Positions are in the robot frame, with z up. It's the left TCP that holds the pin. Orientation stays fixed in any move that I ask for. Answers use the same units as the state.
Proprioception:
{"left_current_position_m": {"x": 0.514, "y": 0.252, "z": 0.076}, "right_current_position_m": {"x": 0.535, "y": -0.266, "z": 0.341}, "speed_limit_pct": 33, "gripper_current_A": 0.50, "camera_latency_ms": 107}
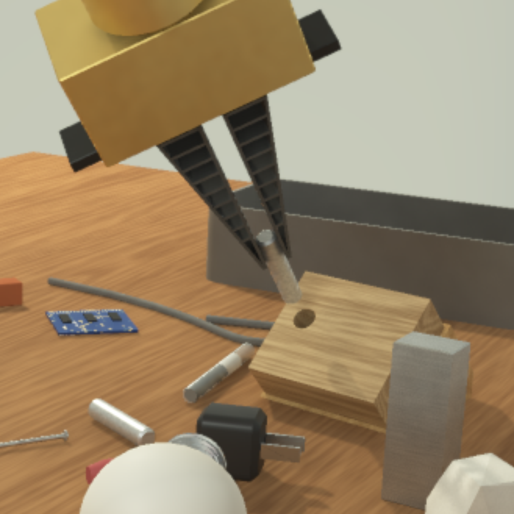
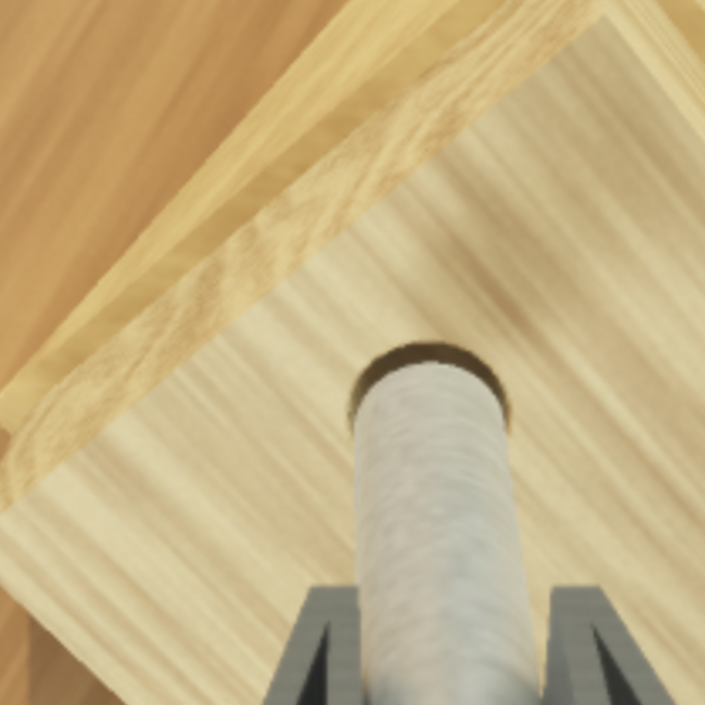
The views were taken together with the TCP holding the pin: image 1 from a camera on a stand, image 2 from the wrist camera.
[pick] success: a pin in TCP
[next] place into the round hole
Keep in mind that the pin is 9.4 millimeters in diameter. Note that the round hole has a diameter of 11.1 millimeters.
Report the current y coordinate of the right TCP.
-0.266
